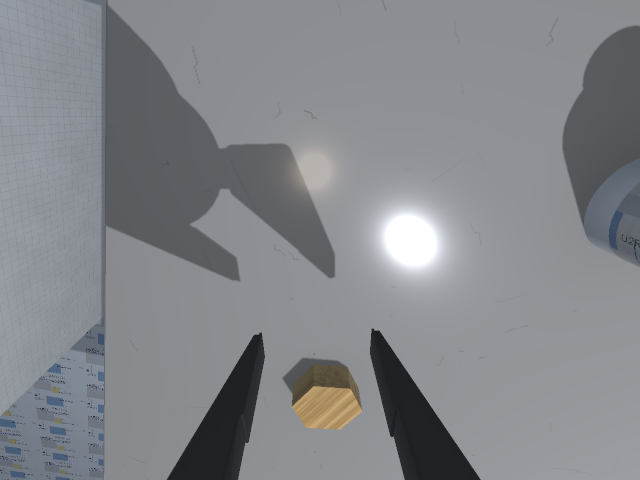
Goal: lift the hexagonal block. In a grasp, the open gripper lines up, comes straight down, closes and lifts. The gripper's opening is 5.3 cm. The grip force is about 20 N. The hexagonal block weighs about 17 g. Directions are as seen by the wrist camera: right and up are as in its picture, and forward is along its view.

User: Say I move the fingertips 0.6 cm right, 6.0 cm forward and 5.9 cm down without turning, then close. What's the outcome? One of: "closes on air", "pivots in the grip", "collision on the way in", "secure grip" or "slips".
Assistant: secure grip

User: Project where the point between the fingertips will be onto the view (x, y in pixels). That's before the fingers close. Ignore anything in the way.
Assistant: (326, 394)

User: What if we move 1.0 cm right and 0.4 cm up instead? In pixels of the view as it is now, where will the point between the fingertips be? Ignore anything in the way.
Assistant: (338, 334)

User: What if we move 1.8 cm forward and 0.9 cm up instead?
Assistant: (317, 315)

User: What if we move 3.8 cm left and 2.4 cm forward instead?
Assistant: (251, 327)

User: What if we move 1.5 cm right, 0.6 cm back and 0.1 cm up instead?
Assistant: (347, 345)

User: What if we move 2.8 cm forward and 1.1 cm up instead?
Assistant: (317, 306)

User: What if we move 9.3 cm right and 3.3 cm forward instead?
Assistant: (470, 323)
